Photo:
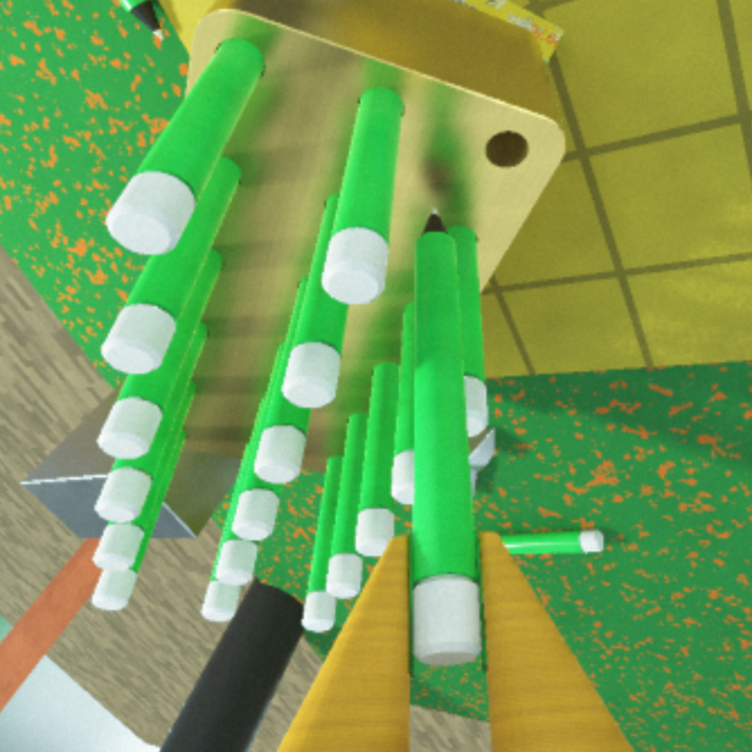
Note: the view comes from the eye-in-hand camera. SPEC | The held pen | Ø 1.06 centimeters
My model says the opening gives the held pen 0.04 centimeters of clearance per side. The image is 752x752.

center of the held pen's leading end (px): (434, 209)
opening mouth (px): (506, 149)
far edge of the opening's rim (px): (506, 167)
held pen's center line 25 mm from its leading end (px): (436, 277)
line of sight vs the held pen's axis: 42 deg
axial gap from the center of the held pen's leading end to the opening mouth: 1.7 mm
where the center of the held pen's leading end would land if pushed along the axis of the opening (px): (434, 205)

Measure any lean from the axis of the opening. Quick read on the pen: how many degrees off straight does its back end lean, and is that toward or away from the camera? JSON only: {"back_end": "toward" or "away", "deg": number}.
{"back_end": "away", "deg": 3}

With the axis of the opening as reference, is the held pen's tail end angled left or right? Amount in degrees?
2 deg right

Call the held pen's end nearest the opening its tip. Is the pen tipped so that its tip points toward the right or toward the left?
Its tip points toward the left.

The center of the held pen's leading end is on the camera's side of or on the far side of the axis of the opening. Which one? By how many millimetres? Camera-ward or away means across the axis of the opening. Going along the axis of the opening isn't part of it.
17.0 mm to the far side

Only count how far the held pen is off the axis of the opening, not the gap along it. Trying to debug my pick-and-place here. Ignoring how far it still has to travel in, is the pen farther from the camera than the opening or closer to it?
Farther
